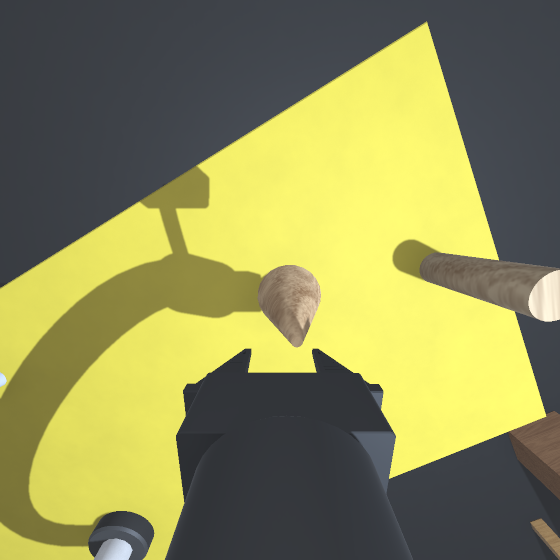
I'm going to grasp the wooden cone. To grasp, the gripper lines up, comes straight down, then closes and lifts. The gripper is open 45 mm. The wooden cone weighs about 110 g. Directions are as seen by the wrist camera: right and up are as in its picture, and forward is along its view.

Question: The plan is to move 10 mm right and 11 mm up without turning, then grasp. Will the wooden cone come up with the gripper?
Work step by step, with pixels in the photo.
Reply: Open fingertips: (264, 335) and (325, 335)
Their height above the table: 97 mm
Way in: clear.
The fingers overlap it by 9 mm from their tips.
Width at the pads: 13 mm
Once gripped, the pads press on it about 20° from head-on.
Weight: about 110 g
Center of mass: (290, 304), 0 mm horizontally from the middle of where it's gripped
The pads can hold that.
Answer: Yes

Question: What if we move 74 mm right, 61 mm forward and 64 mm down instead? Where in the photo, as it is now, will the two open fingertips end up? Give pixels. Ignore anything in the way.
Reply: (331, 392) and (374, 392)

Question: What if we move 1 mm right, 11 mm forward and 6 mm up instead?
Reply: (254, 338) and (311, 338)

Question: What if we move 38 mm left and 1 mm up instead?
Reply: (199, 349) and (260, 350)

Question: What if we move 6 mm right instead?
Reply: (259, 350) and (320, 351)

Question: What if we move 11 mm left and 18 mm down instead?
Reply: (237, 374) and (297, 374)

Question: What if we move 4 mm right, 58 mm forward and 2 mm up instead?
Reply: (263, 329) and (307, 329)

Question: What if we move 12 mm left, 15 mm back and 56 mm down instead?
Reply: (231, 442) and (298, 442)

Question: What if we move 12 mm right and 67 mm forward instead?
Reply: (271, 329) and (313, 329)
